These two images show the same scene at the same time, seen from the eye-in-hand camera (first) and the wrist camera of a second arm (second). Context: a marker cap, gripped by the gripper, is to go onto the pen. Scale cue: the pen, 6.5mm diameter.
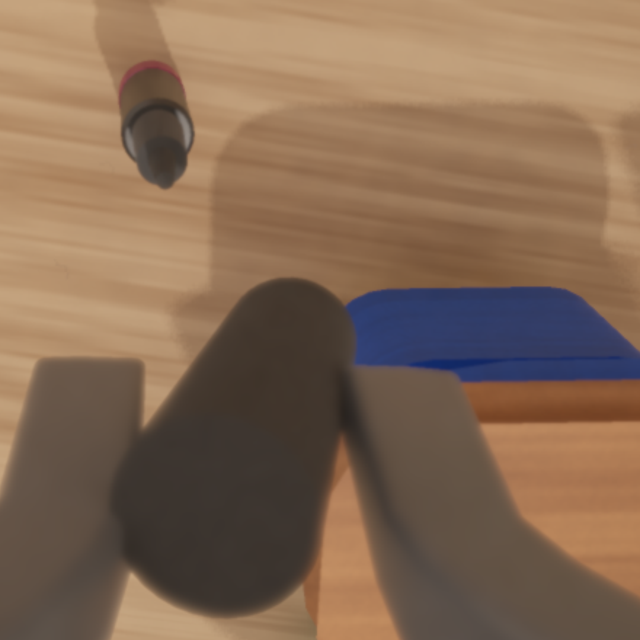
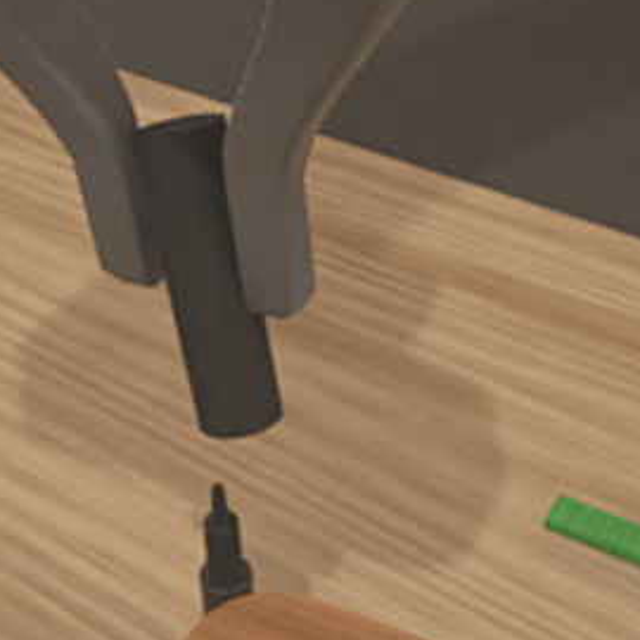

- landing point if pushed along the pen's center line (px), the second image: [249, 540]
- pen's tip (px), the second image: [217, 486]
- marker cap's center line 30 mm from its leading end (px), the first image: [239, 456]

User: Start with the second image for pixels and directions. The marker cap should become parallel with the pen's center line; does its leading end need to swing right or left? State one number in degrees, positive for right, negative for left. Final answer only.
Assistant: -7

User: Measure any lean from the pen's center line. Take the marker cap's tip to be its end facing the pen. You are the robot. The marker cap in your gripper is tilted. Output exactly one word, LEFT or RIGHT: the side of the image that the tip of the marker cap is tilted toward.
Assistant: RIGHT
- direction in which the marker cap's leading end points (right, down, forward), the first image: [0.24, -0.18, 0.95]
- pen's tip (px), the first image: [165, 180]
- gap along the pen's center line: 23.6 mm
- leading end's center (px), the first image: [290, 340]
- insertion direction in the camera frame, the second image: [0.03, 0.74, 0.67]
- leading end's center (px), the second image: [241, 420]
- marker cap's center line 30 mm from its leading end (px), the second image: [195, 203]
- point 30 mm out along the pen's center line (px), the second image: [203, 331]
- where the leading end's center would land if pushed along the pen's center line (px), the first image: [257, 250]

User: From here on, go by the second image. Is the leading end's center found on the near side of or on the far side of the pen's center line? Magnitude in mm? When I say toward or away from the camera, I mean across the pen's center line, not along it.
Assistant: near side, 12.2 mm

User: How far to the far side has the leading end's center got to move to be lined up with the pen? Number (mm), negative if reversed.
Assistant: 12.2

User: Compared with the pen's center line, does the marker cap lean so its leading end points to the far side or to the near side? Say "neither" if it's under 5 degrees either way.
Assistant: near side

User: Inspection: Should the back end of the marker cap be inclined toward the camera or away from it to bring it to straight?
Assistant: The back end should be inclined 17° toward the camera.
